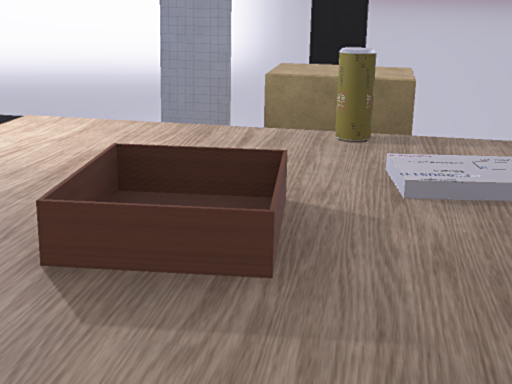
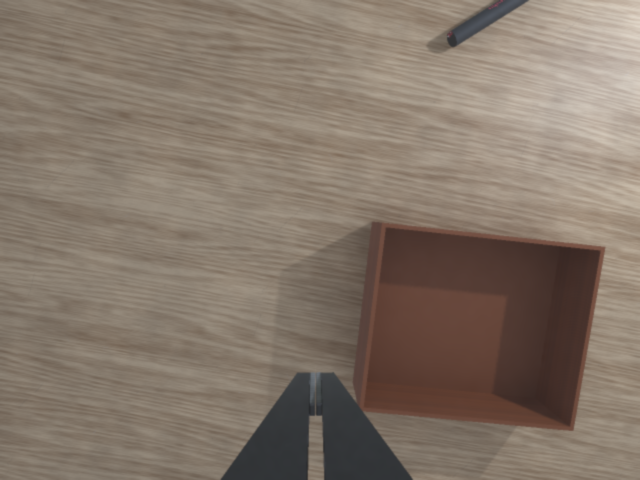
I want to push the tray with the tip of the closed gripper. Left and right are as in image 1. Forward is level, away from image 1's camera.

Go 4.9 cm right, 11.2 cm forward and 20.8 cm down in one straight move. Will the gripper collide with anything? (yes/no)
no
